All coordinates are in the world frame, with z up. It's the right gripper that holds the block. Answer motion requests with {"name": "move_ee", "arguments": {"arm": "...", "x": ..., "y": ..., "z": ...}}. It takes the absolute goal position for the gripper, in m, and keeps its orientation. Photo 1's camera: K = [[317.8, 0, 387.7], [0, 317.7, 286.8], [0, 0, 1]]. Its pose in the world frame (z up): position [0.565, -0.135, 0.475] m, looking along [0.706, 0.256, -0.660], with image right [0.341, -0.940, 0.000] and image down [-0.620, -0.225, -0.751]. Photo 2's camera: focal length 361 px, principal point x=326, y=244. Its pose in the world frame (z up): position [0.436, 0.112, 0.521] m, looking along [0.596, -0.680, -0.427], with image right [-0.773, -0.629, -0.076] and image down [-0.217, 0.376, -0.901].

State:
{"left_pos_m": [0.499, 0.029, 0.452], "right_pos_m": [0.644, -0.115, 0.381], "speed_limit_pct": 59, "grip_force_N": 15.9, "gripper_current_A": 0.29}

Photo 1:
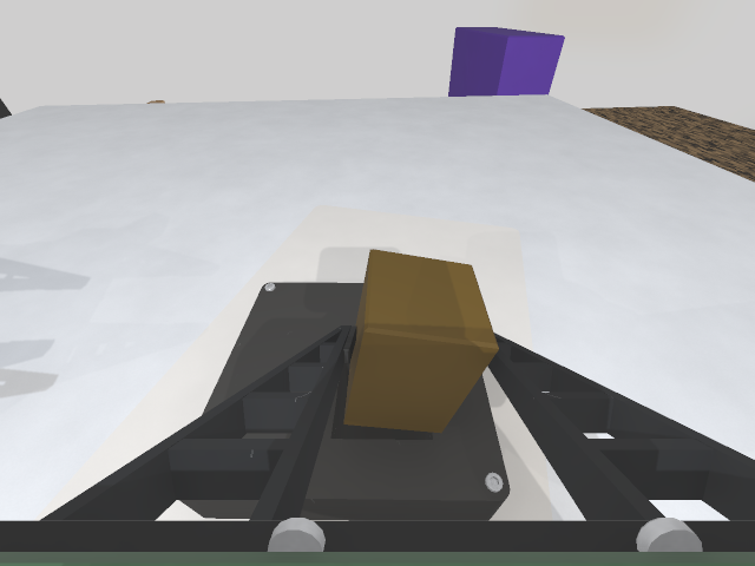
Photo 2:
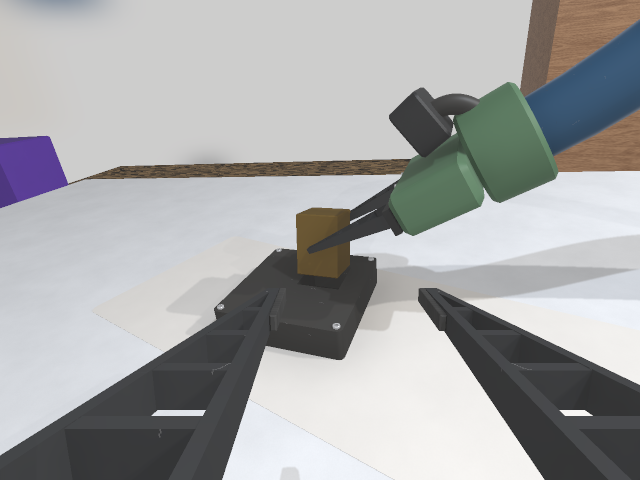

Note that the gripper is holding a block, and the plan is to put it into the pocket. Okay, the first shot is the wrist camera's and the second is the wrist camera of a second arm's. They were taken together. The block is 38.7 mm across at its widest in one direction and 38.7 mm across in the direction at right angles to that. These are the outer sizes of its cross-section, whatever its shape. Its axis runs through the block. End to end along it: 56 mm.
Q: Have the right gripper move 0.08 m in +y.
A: {"name": "move_ee", "arguments": {"arm": "right", "x": 0.644, "y": -0.035, "z": 0.381}}
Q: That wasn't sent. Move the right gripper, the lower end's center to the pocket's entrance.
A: {"name": "move_ee", "arguments": {"arm": "right", "x": 0.641, "y": -0.112, "z": 0.377}}
